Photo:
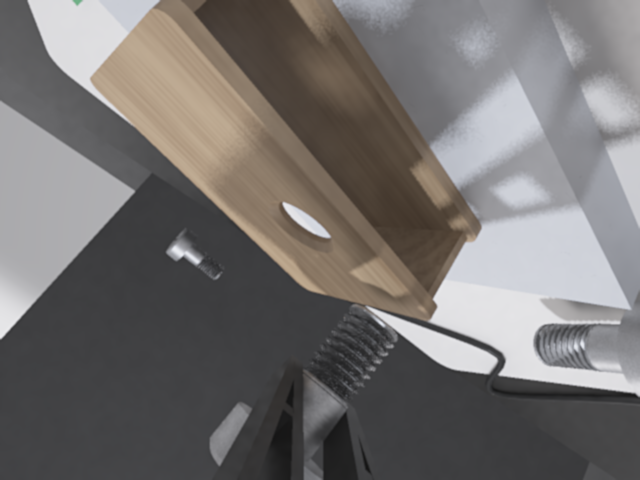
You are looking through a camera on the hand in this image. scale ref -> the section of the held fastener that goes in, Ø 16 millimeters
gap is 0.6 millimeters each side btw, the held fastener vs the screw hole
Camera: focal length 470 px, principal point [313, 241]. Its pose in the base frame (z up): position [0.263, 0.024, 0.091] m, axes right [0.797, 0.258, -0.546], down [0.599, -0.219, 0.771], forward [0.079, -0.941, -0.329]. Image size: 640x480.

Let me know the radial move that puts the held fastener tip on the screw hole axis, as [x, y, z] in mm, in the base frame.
[-32.1, 4.7, 0.0]
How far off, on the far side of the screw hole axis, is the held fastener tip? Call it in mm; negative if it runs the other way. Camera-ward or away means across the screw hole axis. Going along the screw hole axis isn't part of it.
10.2
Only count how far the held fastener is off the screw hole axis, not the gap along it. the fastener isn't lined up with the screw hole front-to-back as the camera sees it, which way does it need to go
forward, toward the camera
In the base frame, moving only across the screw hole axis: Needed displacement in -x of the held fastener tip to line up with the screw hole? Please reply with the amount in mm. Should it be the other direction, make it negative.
32.1
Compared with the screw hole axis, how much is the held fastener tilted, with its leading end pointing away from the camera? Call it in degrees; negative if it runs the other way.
-4
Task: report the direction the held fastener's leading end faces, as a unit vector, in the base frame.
[0.08, 0.08, -0.99]
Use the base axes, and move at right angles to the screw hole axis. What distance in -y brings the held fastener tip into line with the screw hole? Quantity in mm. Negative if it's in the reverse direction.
-4.7
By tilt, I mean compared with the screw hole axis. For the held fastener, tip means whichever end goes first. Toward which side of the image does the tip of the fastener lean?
Right
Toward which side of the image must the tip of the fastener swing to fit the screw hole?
Left
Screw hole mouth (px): [300, 227]
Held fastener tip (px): [375, 321]
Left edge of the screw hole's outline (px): [274, 210]
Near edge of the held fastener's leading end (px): [381, 318]
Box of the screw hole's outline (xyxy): [274, 206, 327, 248]
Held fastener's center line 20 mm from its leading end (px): [330, 379]
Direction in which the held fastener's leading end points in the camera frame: [0.63, -0.74, 0.26]
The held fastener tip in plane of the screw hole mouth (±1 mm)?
No
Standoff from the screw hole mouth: 7.0 mm
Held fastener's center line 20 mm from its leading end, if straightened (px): [337, 384]
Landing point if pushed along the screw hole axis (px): [388, 300]
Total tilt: 7°
